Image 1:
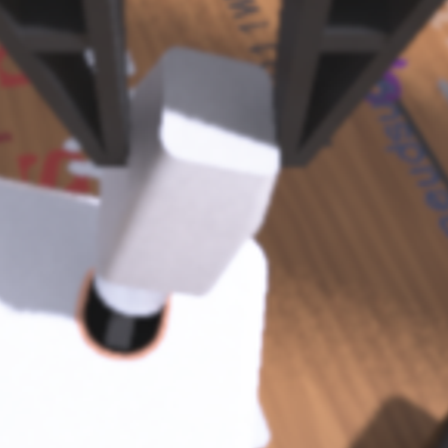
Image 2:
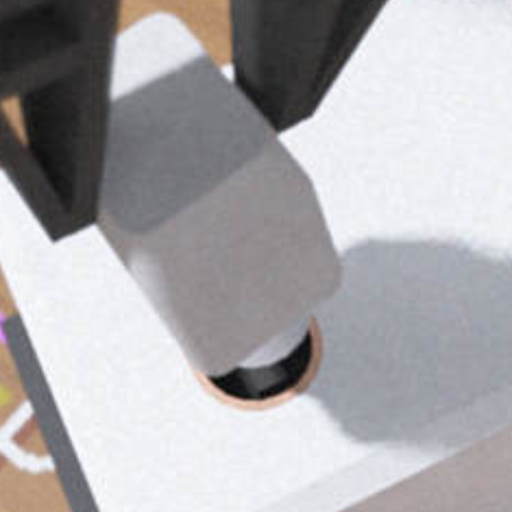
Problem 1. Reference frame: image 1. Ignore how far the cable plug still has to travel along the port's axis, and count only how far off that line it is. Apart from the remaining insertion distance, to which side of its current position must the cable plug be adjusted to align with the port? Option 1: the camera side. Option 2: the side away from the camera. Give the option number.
1
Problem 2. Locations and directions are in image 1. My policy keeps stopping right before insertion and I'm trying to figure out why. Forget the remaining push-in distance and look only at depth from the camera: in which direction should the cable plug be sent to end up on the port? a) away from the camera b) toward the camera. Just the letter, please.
b
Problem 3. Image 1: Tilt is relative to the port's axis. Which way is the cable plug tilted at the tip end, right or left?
Left
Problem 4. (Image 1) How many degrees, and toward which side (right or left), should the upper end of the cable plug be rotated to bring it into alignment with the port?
8.9° to the left
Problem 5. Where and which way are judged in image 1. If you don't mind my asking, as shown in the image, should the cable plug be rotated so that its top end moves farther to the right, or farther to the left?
Its top end should move 8.9° farther to the left.
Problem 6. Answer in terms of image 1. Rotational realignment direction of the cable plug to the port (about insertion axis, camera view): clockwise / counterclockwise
clockwise
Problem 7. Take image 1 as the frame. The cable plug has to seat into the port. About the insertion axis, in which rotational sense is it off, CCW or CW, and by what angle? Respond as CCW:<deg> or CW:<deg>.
CCW:8.2
